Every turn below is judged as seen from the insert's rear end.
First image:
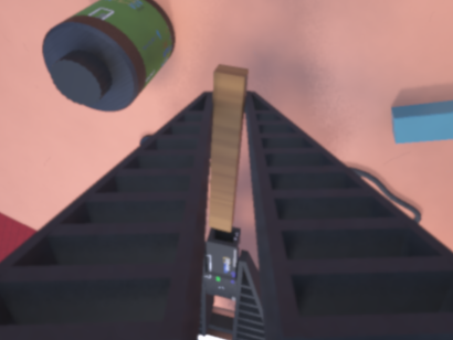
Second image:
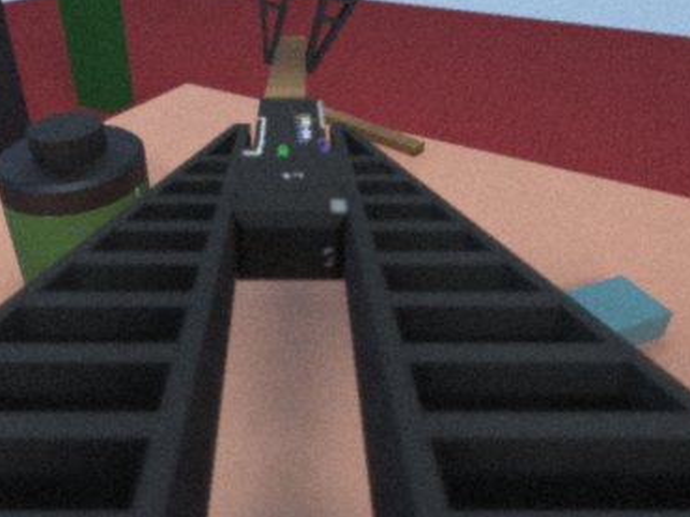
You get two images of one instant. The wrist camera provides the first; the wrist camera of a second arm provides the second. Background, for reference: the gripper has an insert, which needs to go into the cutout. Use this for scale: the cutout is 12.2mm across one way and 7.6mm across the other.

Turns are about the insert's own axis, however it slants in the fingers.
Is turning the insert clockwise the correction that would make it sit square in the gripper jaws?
No

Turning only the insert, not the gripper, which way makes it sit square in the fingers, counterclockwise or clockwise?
Counterclockwise
